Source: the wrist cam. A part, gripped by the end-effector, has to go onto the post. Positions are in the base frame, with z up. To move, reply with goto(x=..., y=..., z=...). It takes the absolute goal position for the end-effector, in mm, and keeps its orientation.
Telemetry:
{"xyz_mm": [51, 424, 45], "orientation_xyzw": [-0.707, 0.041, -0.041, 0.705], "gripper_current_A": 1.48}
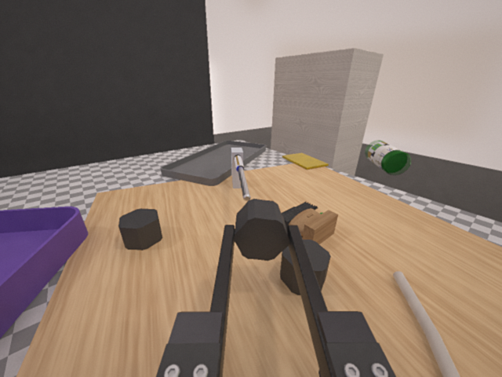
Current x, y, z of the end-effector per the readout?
[51, 424, 45]

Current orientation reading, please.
[-0.707, 0.041, -0.041, 0.705]
